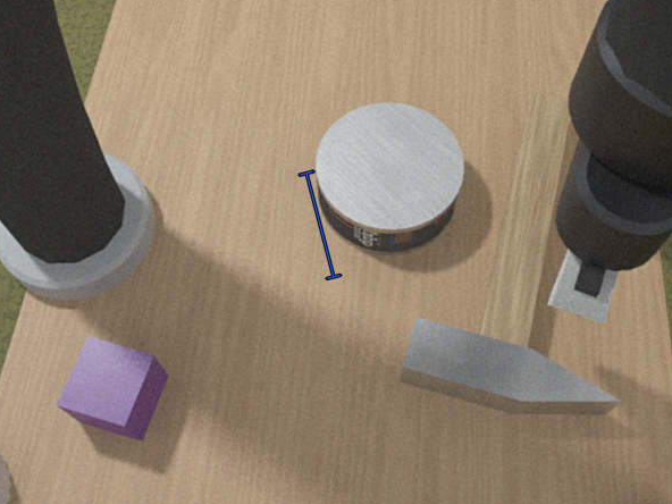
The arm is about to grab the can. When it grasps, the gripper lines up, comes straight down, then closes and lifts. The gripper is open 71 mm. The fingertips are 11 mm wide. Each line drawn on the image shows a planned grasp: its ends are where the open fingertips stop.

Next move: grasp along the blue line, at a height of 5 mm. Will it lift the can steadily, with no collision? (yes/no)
no
